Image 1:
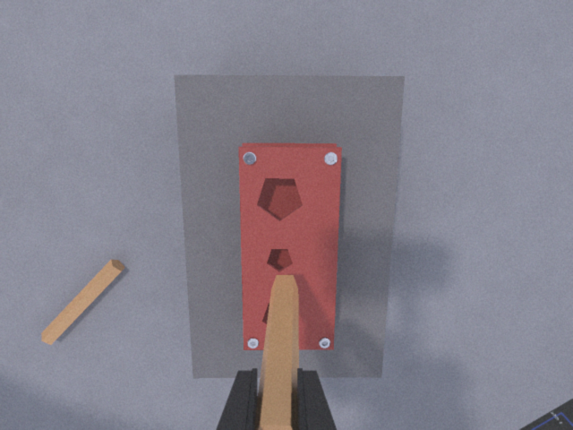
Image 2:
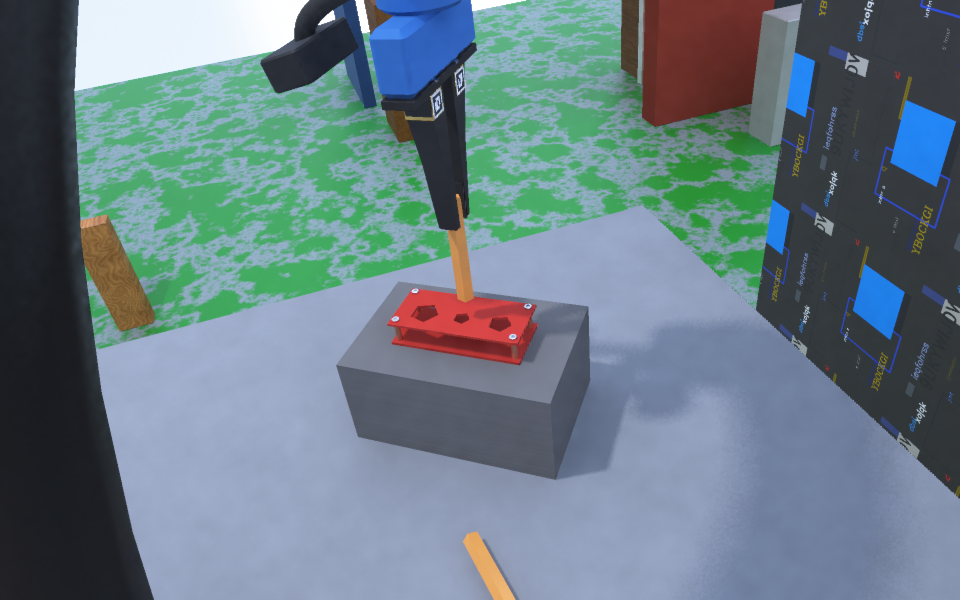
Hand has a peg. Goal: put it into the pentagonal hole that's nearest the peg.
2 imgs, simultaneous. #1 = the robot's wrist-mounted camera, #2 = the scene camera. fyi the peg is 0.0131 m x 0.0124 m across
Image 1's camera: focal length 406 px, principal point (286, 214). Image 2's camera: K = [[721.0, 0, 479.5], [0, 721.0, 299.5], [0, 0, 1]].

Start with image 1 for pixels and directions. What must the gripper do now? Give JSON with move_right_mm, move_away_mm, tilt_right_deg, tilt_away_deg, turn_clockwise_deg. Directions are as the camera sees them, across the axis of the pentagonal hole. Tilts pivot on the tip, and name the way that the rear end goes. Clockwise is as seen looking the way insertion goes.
{"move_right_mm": -2.6, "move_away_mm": -5.4, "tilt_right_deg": 2, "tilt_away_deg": -2, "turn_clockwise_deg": 0}
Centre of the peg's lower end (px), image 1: (284, 285)
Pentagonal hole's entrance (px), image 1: (279, 259)
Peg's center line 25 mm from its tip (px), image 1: (283, 312)
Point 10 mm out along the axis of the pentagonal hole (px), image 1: (279, 266)
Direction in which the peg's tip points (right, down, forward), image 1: [0.02, -0.28, 0.96]
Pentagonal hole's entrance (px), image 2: (461, 318)
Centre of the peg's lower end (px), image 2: (465, 297)
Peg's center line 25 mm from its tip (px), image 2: (462, 272)
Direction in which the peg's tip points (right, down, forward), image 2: [0.10, 0.77, 0.63]
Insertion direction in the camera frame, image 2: [0.11, 0.80, 0.59]
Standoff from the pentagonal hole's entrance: 21 mm
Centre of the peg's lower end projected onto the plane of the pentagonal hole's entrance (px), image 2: (468, 317)
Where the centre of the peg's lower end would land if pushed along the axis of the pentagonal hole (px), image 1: (284, 269)
